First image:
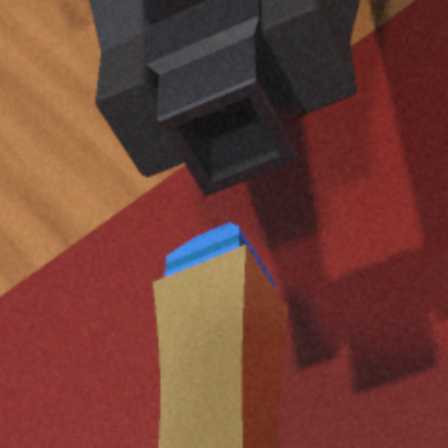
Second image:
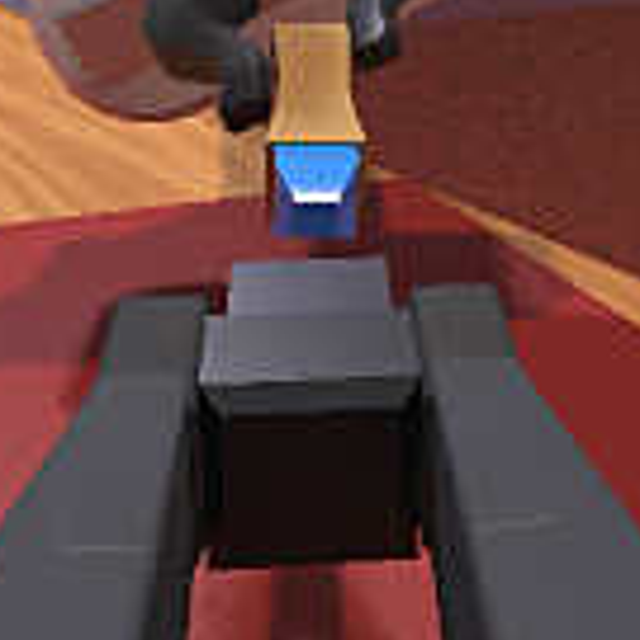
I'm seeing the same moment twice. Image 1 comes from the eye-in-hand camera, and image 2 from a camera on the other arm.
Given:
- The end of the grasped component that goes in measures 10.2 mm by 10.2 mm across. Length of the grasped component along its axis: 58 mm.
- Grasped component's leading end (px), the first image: (221, 242)
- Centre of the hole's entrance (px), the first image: (229, 141)
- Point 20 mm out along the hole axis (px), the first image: (230, 230)
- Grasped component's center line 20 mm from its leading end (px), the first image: (220, 349)
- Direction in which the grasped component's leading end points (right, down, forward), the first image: [0.01, -0.70, 0.71]
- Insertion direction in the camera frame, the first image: [0.00, -0.71, 0.71]
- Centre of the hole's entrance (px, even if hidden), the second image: (309, 325)
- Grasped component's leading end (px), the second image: (316, 220)
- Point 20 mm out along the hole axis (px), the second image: (308, 236)
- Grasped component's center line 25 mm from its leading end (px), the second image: (313, 138)
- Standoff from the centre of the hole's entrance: 22.8 mm
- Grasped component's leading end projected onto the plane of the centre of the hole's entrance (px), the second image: (318, 318)
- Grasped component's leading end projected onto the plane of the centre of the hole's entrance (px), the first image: (221, 139)
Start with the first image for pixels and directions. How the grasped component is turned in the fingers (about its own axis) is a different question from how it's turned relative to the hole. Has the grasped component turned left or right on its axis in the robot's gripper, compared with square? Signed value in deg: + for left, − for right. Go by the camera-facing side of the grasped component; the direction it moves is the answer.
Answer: 28
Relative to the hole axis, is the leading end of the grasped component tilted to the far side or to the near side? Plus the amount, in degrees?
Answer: Far side, 1°
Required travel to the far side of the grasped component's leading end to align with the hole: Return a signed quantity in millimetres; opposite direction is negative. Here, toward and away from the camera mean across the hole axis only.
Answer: 0.2
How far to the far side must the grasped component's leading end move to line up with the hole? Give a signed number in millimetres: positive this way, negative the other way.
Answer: 0.2
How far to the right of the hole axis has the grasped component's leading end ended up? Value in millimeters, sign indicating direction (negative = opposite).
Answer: -1.1
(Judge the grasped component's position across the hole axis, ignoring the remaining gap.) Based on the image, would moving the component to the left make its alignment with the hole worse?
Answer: Yes
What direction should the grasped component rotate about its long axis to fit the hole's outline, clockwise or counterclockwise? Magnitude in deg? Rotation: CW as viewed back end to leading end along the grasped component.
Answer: Clockwise, 2°
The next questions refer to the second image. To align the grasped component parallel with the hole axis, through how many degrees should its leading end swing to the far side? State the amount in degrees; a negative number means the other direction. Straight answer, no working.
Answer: -1
